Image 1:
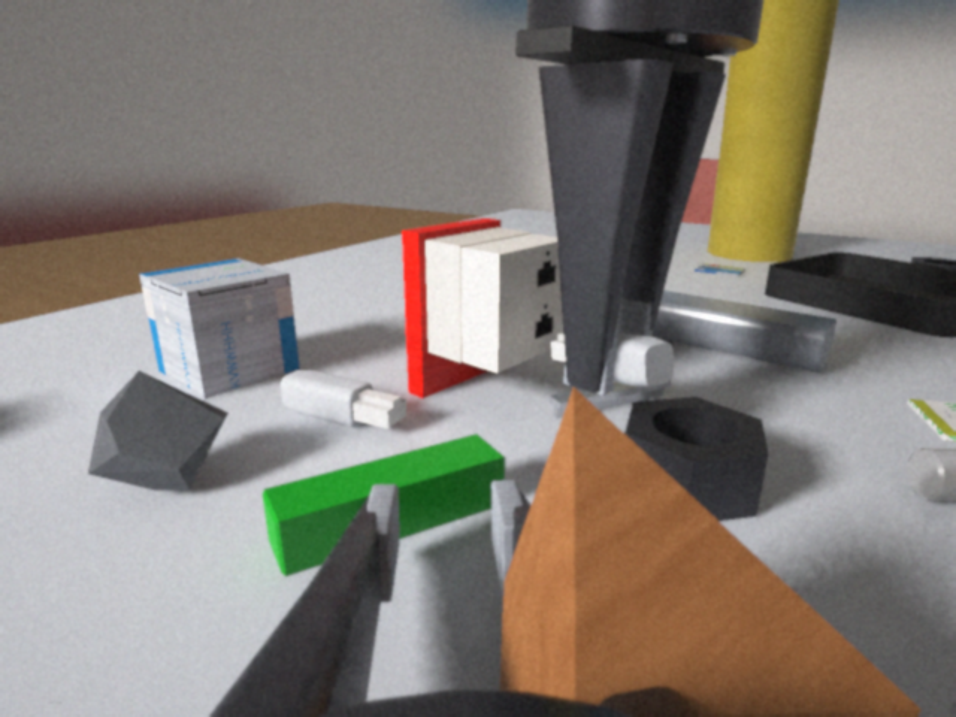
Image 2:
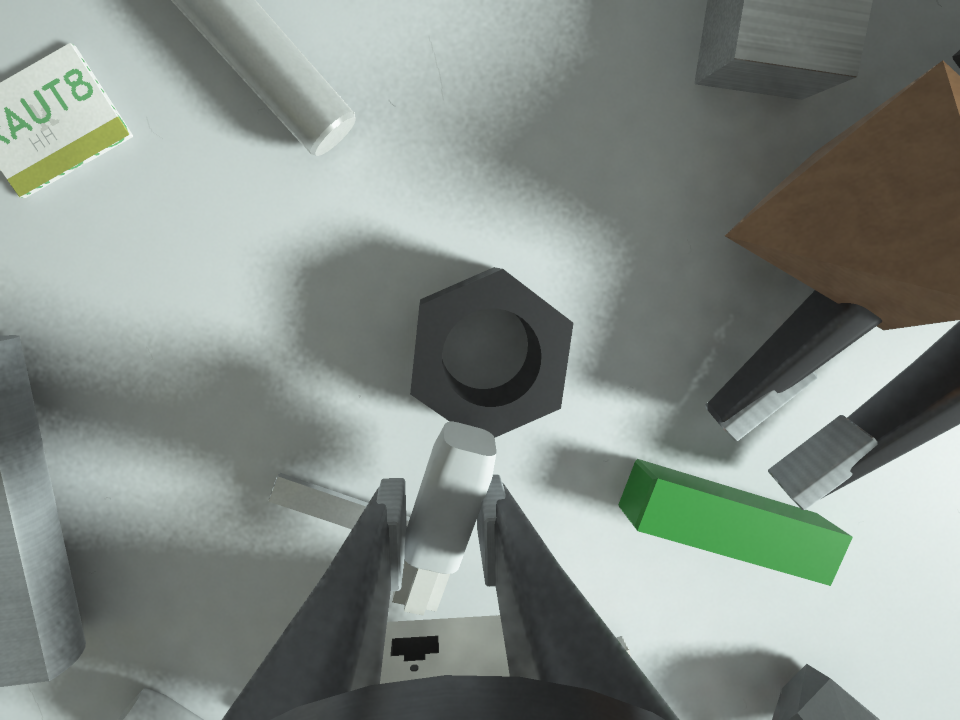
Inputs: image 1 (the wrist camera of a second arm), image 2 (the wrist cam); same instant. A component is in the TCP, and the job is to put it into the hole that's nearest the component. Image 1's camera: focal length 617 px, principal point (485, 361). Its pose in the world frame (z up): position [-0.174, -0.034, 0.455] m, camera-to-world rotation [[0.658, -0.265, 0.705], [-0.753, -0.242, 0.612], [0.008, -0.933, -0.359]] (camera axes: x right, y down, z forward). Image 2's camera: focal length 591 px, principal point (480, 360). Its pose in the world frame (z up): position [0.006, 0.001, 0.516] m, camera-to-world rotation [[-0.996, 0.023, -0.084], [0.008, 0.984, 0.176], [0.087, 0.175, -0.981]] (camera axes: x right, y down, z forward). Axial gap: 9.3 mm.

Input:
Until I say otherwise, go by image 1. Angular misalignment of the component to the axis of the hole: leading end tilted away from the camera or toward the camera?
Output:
away
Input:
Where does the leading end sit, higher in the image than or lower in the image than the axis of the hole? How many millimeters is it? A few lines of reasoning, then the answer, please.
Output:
Leading end at (563, 347), hole at (544, 327)
Gap along the axis ≈ 9.3 mm
Pushed straight in, it lands at (543, 341)
Its miss has a component of 14.2 px down in the image
Scale that way ≈ 2.6 px/mm
Offset = 14.2 / 2.6 = 5.5 mm
So: 5.5 mm lower
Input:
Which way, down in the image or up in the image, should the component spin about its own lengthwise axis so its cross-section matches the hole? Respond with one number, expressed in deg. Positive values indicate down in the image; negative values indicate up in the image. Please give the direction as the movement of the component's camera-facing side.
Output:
1
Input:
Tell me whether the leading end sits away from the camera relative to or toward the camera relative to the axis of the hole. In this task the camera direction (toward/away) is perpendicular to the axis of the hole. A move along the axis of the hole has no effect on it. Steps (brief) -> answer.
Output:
Image 1: leading end at (563, 347), hole at (544, 327)
Image 2: leading end at (414, 598), hole at (415, 645)
Let g be the gap along the axis, d the offset away from image 1's camera, and s the offset downward in image 1
s ≈ 5.4 mm
In image 1 it looks 8.9 mm out along the axis: 0.83 g + 0.55 d - 0.01 s = 8.9
In image 2 it looks 0.3 mm across the axis (right is positive): -0.91 d + 0.41 s = 0.3
Solving: g = 9.4 mm, d = 2.1 mm
So: away
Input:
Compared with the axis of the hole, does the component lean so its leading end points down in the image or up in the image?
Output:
down
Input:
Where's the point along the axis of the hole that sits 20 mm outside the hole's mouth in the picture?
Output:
(588, 338)
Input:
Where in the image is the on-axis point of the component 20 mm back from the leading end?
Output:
(599, 353)
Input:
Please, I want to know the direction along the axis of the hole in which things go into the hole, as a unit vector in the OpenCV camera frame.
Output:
[-0.75, -0.24, 0.61]
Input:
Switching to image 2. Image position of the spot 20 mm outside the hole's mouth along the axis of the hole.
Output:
(412, 571)
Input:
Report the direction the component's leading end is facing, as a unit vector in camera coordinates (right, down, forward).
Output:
[-0.30, 0.90, 0.32]
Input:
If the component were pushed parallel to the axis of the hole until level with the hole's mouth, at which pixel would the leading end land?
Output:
(415, 631)
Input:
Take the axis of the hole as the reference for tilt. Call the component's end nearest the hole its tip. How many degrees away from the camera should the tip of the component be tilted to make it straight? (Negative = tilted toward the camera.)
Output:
-12°
